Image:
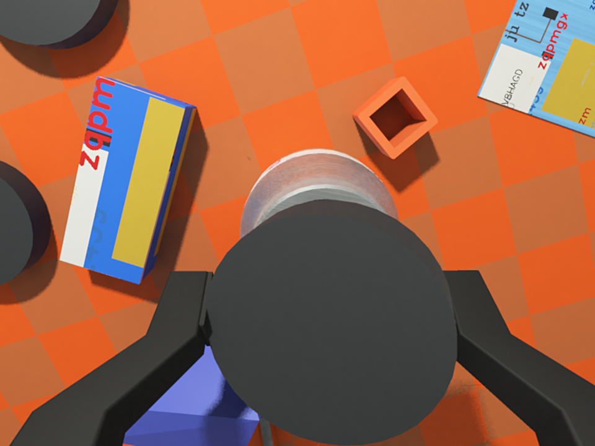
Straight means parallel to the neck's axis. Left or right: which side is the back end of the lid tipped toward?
Left
